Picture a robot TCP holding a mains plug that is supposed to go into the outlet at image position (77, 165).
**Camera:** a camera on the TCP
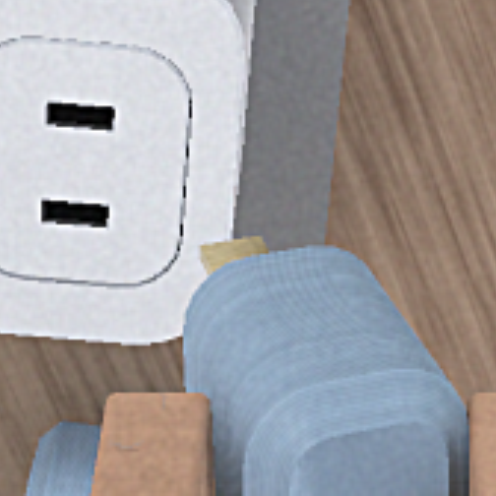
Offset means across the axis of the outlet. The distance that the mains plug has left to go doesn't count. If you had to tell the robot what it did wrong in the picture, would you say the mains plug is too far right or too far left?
I'd say it's too far right.
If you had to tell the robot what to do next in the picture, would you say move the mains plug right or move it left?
I'd say move it left.
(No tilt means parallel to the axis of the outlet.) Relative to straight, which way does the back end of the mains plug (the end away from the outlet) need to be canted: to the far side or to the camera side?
Far side
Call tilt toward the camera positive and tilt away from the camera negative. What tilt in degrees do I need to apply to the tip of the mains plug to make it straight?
+11°
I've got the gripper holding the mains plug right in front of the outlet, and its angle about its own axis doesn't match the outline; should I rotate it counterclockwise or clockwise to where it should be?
Rotate it 6° clockwise.
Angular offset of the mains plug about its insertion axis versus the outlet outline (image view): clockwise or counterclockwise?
counterclockwise
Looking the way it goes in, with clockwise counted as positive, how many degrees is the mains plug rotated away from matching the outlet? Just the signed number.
-6
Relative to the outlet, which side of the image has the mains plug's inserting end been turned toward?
Left
